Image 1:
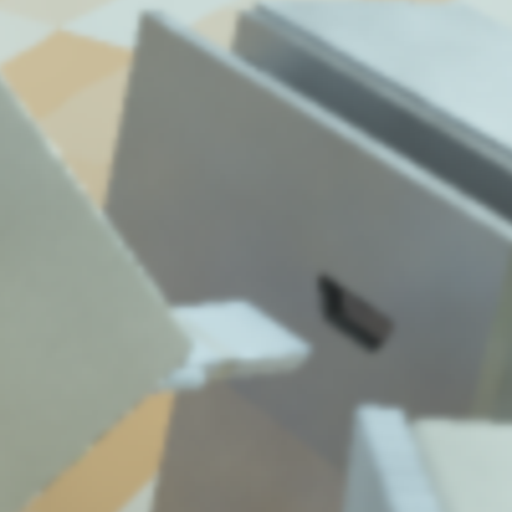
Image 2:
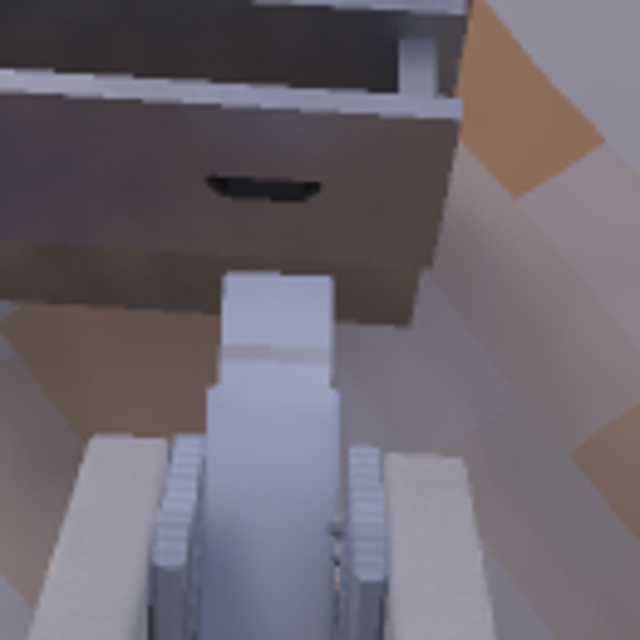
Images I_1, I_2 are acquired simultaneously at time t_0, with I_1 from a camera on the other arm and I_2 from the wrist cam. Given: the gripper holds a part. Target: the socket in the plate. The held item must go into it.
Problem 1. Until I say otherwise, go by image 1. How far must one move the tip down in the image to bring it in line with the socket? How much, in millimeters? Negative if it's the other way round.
-1.4

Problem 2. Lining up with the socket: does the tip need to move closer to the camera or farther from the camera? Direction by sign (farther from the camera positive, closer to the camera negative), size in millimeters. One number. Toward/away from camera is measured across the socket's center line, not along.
+1.3
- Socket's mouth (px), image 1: [352, 316]
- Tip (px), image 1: [275, 339]
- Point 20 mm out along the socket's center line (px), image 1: [133, 328]
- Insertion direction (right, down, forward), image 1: [0.89, -0.04, 0.46]
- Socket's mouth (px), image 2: [263, 189]
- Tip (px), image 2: [278, 280]
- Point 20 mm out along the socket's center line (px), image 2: [247, 403]
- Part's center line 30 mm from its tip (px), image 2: [266, 627]
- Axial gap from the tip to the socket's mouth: 8.3 mm
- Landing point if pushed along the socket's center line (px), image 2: [284, 194]
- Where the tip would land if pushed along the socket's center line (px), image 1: [363, 334]

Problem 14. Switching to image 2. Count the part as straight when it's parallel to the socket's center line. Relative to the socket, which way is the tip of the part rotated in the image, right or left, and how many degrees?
Left, 1.6 degrees

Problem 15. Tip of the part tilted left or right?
Left
